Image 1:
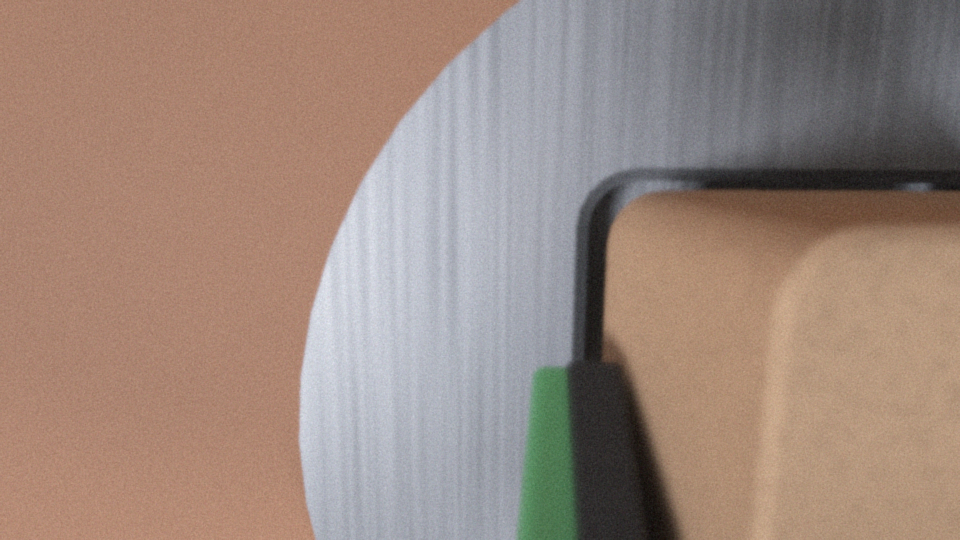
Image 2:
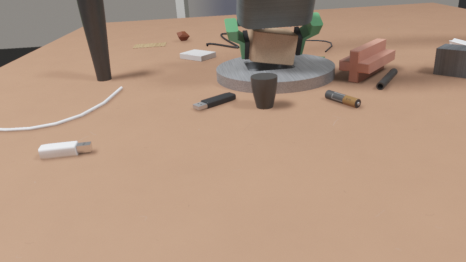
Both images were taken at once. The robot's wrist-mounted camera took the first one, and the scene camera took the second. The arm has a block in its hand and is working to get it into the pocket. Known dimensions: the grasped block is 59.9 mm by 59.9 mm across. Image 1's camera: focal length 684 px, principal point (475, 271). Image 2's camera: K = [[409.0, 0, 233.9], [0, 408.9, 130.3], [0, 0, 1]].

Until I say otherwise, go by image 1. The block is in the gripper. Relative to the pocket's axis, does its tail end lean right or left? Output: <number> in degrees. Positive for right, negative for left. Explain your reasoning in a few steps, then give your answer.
Leading end at (809, 408)
20 mm back along its center line: (917, 478)
If it were straight, that would be at (885, 479)
The difference has a component of 33.5 px right
At about 9.5 px/mm, that's 33.5 / 9.5 = 3.5 mm
Its tail end leans asin(3.5 / 20) = 10° that way, so its leading end points left
=> 10

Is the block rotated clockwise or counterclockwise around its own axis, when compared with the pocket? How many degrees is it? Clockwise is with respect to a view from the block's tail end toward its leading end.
0°

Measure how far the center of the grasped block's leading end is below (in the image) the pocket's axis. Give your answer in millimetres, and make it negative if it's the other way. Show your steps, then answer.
Leading end at (809, 408), pocket at (789, 388)
Gap along the axis ≈ 7.6 mm
Pushed straight in, it lands at (788, 389)
Its miss has a component of 1.1 px down in the image
Scale that way ≈ 6.43 px/mm
Offset = 1.1 / 6.43 = 0.2 mm
=> 0.2

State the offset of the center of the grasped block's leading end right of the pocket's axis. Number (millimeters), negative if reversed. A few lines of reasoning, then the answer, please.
Leading end at (809, 408), pocket at (789, 388)
Gap along the axis ≈ 7.6 mm
Pushed straight in, it lands at (788, 389)
Its miss has a component of 1.0 px left
Scale that way ≈ 6.91 px/mm
Offset = 1.0 / 6.91 = 0.1 mm
=> -0.1
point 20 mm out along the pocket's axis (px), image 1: (853, 447)
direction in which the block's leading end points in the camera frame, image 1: [-0.12, -0.18, 0.98]
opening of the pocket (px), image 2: (268, 64)
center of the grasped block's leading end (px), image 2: (268, 59)
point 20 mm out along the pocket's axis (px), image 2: (268, 50)
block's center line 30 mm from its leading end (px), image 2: (271, 37)
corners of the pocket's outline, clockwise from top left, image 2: (244, 61), (284, 58), (295, 67), (250, 71)
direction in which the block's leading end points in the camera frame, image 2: [-0.12, 0.92, 0.36]
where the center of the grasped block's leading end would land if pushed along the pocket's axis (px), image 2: (268, 64)

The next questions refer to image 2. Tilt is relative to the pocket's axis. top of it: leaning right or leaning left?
right

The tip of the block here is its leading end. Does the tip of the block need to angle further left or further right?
Further right
